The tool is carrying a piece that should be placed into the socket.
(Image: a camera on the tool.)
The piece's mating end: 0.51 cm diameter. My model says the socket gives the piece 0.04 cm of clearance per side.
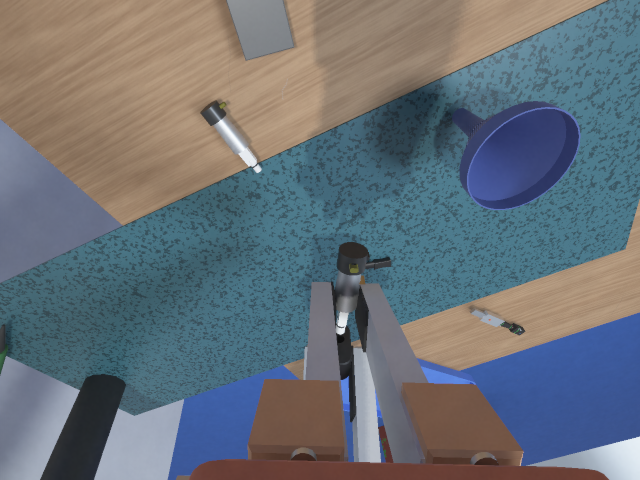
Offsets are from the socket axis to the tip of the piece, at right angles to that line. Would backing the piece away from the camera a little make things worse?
Yes
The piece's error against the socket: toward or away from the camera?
Away
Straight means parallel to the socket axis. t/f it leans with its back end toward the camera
false
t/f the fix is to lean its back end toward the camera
true
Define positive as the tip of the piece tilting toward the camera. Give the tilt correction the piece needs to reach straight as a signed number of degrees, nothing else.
-5.3
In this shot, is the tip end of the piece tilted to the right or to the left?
It's tilted to the left.
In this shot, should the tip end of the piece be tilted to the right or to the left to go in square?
It should be tilted to the right.
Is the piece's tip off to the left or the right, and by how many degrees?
The left, 2.3°
